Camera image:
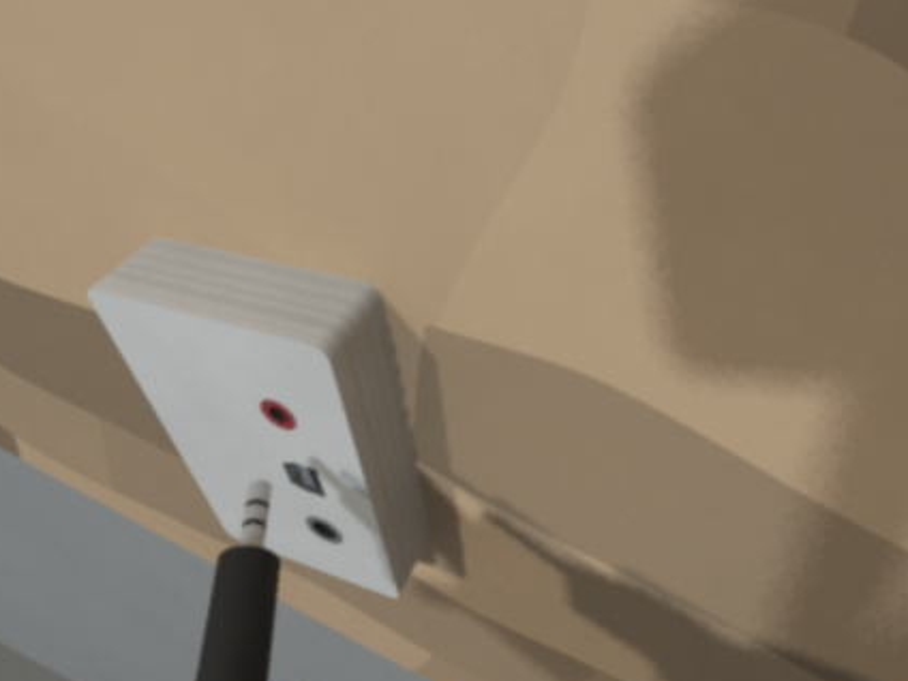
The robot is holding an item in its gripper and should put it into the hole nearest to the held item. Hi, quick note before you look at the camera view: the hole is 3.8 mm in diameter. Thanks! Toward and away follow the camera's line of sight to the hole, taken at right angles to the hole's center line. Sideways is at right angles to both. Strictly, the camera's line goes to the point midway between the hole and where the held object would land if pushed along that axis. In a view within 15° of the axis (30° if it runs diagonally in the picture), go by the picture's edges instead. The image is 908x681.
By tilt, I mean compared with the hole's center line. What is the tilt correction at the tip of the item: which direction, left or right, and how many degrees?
Right, 23°
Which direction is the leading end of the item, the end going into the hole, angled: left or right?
left
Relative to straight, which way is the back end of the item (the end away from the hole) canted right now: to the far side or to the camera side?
Camera side
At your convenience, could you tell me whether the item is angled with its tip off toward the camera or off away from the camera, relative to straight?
Away
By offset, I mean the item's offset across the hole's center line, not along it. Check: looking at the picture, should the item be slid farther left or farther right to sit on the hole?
Farther left
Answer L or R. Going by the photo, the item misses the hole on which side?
R
